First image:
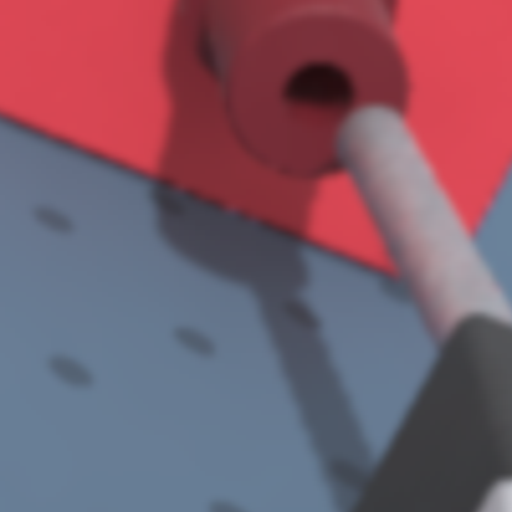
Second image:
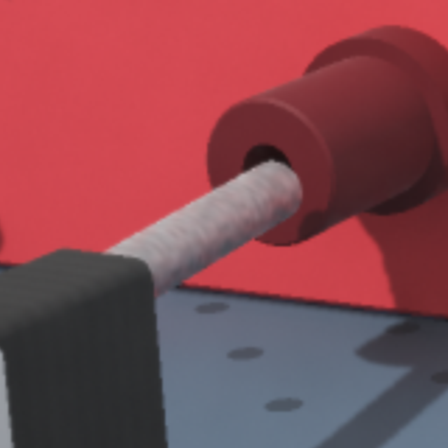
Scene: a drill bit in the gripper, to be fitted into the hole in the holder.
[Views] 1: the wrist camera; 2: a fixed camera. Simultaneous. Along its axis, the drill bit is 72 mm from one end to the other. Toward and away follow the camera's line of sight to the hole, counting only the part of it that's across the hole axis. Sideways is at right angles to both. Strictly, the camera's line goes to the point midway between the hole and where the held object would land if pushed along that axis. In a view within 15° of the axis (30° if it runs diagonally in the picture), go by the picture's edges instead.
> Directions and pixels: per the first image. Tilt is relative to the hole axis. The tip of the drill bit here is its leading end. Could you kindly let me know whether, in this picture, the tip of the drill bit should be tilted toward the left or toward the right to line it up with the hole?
The tip should be tilted toward the right.
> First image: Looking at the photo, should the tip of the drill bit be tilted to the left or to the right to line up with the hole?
To the right.
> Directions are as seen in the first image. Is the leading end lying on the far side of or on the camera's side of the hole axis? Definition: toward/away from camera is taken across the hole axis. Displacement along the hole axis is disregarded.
Far side
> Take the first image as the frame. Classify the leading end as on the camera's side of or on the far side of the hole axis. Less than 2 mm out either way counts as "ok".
Far side
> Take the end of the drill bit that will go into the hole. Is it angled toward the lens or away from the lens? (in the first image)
Toward the lens
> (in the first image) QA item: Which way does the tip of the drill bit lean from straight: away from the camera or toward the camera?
The tip leans 5° toward the camera.
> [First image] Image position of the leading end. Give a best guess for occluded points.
[369, 136]
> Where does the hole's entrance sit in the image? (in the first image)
[318, 94]
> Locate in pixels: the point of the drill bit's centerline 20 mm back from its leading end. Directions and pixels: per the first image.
[441, 269]
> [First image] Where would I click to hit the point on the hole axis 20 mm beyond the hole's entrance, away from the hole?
[354, 208]
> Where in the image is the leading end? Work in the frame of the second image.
[277, 188]
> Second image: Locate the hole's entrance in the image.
[268, 173]
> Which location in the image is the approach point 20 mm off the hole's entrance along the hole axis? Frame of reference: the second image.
[142, 229]
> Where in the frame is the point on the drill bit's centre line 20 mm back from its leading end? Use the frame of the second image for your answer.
[173, 250]
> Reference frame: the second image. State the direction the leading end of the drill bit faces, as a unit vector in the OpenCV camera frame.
[0.32, -0.23, 0.92]
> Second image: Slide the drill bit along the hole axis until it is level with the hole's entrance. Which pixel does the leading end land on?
[302, 177]
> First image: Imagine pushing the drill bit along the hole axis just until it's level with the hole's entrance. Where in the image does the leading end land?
[361, 114]
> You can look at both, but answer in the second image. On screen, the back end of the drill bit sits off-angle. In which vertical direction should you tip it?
Up
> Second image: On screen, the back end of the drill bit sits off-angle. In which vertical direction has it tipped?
Down
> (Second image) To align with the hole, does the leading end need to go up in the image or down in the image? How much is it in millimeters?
Up, 1.8 mm
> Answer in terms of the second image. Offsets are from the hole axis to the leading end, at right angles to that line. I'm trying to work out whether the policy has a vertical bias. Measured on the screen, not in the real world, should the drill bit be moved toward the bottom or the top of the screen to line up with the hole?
Top
